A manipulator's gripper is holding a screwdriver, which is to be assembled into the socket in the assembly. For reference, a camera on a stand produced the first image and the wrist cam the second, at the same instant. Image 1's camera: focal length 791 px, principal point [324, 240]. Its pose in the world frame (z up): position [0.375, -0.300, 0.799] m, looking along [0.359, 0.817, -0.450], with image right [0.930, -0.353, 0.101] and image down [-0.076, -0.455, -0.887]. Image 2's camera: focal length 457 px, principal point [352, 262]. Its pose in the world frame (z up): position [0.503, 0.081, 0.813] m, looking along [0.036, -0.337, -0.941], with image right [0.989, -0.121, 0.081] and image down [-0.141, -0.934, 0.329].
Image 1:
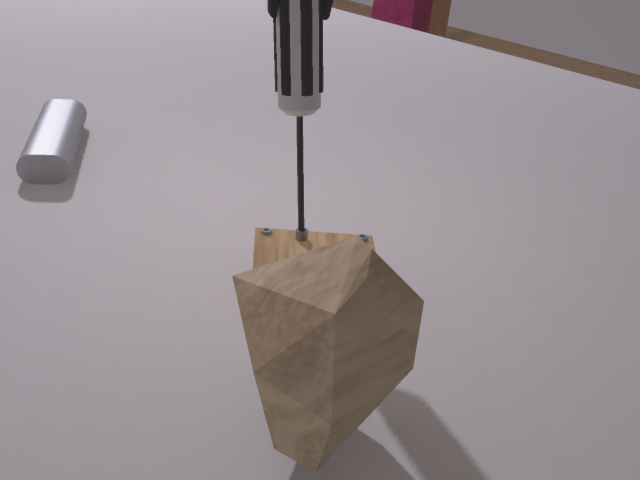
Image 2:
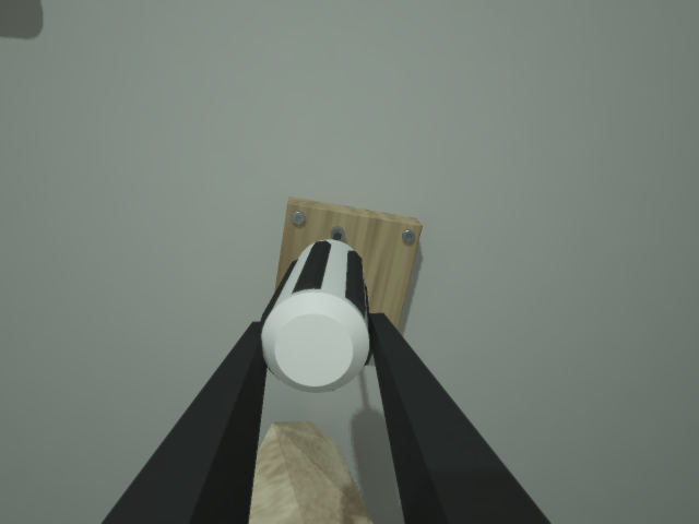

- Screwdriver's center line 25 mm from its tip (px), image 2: [334, 247]

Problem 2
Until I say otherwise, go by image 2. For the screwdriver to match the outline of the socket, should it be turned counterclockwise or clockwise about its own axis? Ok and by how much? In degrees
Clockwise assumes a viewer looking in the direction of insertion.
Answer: Can't tell exactly from this view: probably between 33.0° clockwise and 3.0° counterclockwise. A closer look or another angle would help.
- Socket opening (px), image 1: [302, 230]
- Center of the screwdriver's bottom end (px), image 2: [336, 235]

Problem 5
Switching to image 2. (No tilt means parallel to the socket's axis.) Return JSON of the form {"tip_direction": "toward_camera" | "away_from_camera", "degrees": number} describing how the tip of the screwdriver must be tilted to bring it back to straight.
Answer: {"tip_direction": "toward_camera", "degrees": 6.4}

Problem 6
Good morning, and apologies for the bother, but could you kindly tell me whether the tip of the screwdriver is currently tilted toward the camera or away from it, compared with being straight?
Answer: Away
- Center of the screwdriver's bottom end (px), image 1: [301, 229]

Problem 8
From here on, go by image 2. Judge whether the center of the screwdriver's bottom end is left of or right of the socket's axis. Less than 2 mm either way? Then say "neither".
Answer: neither

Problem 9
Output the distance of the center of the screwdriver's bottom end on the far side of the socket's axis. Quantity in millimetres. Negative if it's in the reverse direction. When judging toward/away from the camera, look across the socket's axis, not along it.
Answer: 0
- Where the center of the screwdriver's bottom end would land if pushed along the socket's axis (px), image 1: [301, 230]
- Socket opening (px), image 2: [337, 235]
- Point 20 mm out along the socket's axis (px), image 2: [340, 250]
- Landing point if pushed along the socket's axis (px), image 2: [336, 235]
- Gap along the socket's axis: 0 mm
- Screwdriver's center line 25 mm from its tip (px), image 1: [300, 181]
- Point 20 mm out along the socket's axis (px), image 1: [305, 193]

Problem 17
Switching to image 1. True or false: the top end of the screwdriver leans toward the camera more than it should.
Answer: False

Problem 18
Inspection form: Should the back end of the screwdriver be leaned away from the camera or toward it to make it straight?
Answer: The back end should be leaned 4.4° toward the camera.

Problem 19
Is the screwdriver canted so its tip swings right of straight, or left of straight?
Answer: Right

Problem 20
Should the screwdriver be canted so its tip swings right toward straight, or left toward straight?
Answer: Left
